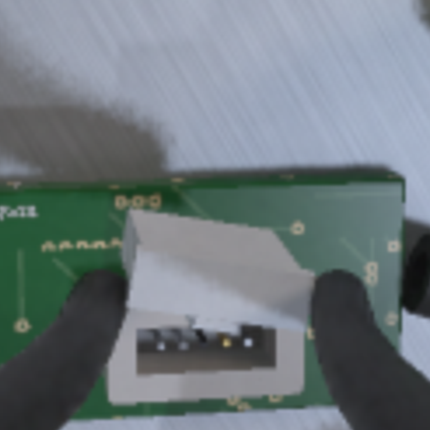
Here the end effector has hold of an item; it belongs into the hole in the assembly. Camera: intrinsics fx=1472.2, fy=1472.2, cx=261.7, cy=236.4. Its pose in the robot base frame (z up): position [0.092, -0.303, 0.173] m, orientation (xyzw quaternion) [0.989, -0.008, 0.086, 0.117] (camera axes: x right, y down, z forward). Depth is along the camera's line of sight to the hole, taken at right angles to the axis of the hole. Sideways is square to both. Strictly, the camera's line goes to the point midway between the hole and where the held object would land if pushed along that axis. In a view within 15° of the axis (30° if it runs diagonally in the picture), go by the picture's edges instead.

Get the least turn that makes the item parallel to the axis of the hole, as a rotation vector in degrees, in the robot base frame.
[0, 1, 0]

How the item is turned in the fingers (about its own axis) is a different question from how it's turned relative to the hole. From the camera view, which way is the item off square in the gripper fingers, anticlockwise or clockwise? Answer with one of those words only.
clockwise

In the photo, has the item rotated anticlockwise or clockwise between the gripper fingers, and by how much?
It has rotated 11° clockwise between the fingers.

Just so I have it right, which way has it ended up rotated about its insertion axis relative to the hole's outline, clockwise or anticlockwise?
Clockwise

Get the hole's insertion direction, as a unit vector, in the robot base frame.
[0.00, 0.00, -1.00]

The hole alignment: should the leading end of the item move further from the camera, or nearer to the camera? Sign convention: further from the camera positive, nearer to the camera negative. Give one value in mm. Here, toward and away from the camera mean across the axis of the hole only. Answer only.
14.0

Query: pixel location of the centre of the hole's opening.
(206, 348)

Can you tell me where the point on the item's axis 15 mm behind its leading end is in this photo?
(214, 277)

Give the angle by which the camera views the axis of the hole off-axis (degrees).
19

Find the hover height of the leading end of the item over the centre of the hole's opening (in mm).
7.6

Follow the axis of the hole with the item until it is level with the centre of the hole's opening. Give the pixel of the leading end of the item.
(187, 225)

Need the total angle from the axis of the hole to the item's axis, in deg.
1
